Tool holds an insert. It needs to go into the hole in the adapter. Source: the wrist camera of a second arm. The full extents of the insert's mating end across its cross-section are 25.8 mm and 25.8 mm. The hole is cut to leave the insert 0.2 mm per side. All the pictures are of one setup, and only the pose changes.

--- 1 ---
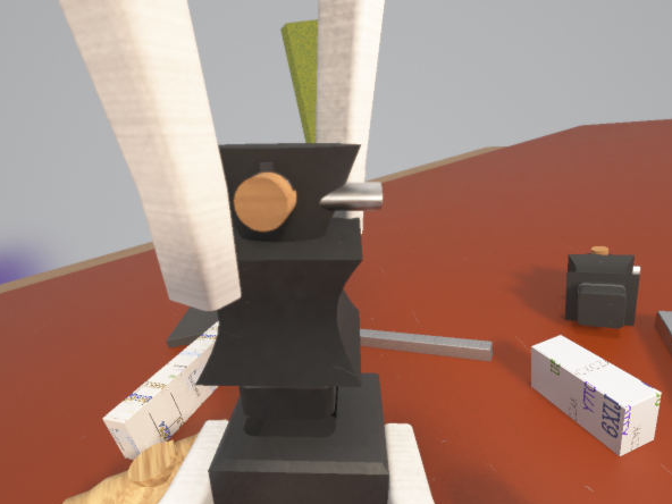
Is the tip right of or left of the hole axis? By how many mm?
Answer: 0.0 mm

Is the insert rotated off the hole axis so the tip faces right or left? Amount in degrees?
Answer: Right, 1°

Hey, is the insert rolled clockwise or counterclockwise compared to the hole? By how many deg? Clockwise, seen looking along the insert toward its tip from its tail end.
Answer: 0°

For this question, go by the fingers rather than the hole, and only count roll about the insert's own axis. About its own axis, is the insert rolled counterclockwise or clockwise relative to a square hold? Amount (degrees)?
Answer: Counterclockwise, 28°

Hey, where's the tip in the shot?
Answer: [293, 389]

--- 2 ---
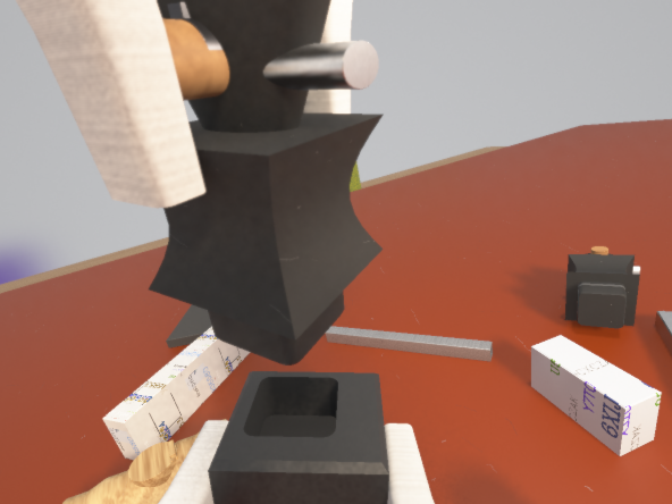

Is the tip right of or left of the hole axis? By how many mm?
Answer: Left, 2.0 mm

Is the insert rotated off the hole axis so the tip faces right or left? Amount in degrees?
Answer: Right, 4°

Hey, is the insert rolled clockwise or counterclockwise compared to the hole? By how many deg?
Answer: Clockwise, 27°

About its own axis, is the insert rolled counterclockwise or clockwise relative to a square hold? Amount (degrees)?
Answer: 0°

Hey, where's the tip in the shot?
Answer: [282, 323]

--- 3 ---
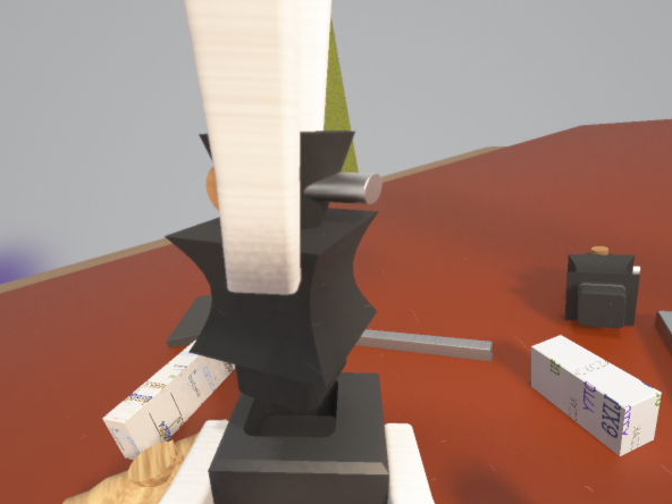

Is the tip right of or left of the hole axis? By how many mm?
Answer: Right, 0.6 mm

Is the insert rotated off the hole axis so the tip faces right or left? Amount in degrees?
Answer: Right, 1°

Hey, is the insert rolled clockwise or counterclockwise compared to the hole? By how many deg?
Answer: Clockwise, 21°

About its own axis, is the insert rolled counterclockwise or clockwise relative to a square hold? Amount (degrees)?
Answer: Clockwise, 21°

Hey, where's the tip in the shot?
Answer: [295, 377]

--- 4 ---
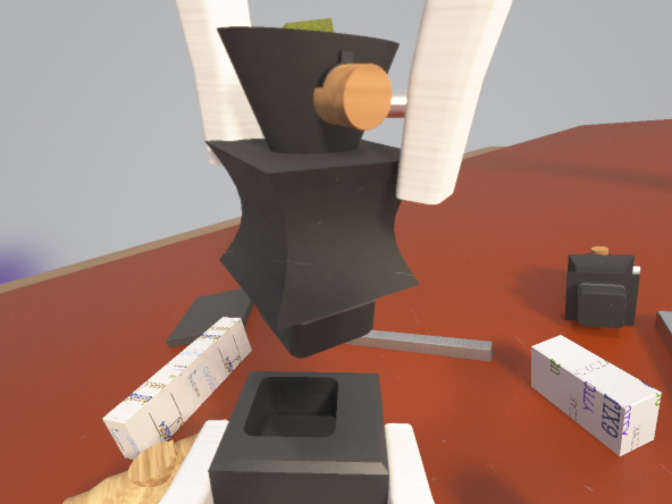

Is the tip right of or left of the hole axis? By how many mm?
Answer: Right, 7.2 mm

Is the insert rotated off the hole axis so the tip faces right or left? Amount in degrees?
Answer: Left, 2°

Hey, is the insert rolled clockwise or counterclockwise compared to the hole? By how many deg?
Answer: Counterclockwise, 35°

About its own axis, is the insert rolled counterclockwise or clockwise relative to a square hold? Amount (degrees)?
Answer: Clockwise, 26°

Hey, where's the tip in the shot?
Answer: [315, 322]

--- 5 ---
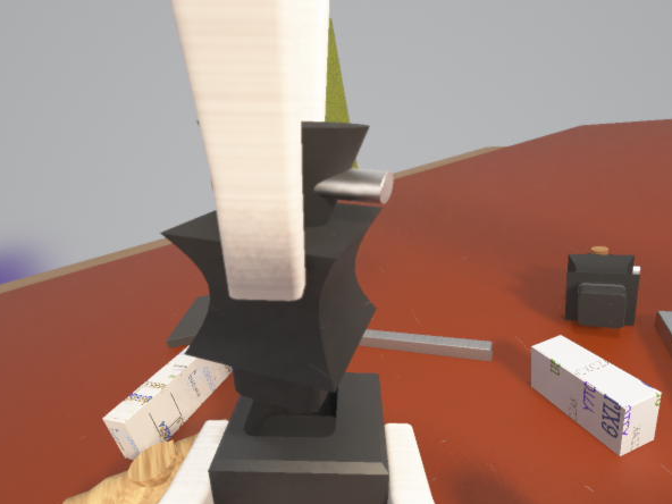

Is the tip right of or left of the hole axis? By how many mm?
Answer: Left, 0.1 mm

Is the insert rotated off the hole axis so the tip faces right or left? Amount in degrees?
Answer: Left, 1°

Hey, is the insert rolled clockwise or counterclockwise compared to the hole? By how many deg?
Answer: Clockwise, 17°

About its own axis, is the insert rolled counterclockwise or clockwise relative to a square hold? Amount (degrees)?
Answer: Clockwise, 17°

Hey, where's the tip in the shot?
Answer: [292, 375]

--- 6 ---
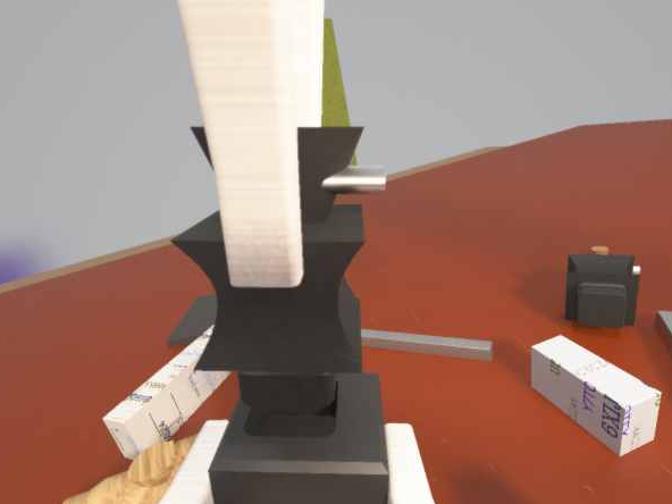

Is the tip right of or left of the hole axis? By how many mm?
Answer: 0.0 mm

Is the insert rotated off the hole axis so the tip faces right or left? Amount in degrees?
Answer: 0°

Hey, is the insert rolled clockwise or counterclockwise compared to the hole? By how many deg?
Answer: 0°

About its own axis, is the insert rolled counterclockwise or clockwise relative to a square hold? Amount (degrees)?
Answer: 0°

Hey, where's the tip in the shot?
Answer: [293, 378]

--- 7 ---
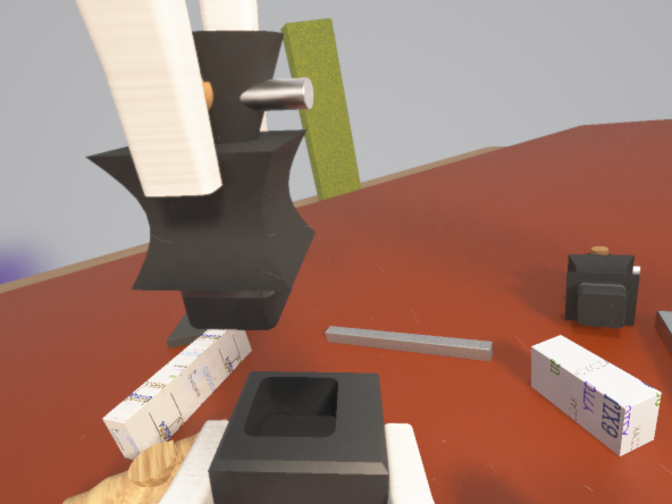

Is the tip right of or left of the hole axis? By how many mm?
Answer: Left, 12.3 mm

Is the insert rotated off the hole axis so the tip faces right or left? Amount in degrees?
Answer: Right, 3°

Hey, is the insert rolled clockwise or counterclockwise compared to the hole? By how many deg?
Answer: Clockwise, 4°

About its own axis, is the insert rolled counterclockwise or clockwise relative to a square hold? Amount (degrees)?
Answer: Clockwise, 4°

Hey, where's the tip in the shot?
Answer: [245, 306]

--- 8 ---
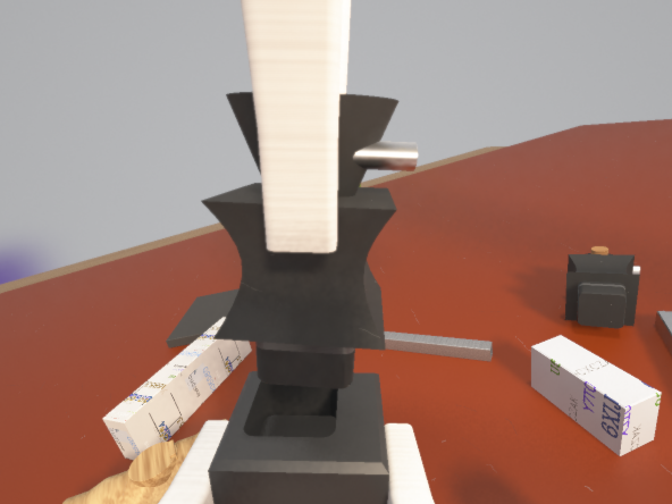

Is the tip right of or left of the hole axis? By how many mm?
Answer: Right, 5.3 mm

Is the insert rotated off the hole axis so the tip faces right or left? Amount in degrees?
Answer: Left, 2°

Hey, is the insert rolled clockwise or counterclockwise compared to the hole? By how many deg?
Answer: Clockwise, 2°

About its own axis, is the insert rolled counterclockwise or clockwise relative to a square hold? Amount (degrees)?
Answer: Clockwise, 2°

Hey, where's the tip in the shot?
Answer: [310, 360]
